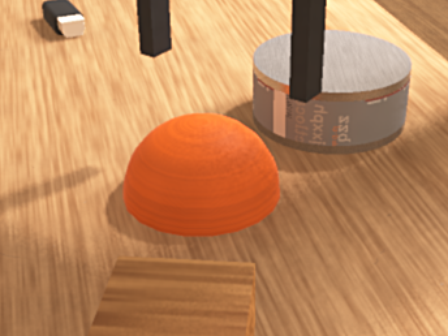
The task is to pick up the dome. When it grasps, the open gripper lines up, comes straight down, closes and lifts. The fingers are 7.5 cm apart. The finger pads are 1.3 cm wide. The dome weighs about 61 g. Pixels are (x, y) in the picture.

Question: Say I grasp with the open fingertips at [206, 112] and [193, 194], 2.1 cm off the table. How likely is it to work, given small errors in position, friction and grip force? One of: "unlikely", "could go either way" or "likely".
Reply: could go either way
